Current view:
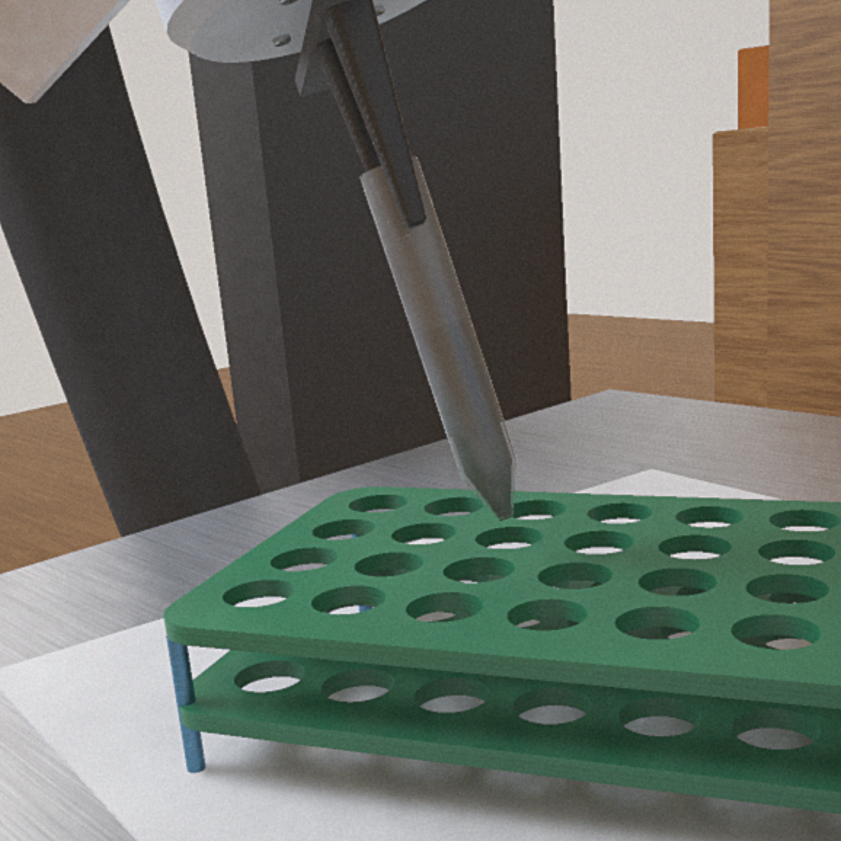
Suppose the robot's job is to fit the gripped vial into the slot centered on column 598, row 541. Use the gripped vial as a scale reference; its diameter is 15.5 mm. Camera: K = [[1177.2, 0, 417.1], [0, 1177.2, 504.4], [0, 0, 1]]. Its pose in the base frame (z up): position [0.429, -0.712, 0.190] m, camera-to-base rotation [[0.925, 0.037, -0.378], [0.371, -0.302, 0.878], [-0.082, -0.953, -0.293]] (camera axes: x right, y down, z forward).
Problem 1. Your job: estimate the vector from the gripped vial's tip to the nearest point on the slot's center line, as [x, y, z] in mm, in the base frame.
[21.0, 16.4, 0.0]
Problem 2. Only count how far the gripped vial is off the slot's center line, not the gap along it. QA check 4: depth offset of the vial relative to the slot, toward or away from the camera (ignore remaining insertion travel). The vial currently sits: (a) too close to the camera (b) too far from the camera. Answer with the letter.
a
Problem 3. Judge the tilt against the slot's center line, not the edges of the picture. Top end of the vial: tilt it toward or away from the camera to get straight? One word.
toward
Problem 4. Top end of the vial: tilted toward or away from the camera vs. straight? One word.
away
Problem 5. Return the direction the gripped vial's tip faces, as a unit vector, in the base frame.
[0.28, -0.04, -0.96]
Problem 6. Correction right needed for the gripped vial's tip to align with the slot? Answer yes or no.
Yes
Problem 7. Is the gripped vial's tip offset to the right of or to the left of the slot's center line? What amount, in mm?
Left, 24.8 mm
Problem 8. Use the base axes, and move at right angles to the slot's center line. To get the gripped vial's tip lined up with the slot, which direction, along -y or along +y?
+y
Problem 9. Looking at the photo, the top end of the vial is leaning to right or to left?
left
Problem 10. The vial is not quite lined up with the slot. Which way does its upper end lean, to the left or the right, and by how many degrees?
To the left, 14.9°
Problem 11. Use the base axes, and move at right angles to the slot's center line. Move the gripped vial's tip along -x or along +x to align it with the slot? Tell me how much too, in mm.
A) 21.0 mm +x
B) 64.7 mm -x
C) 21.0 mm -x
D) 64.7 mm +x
A
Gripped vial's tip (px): (505, 518)
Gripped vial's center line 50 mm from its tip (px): (445, 339)
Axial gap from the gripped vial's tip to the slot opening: 11.3 mm
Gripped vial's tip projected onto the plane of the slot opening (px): (508, 558)
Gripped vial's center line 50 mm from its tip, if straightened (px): (493, 331)
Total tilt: 16.4 degrees
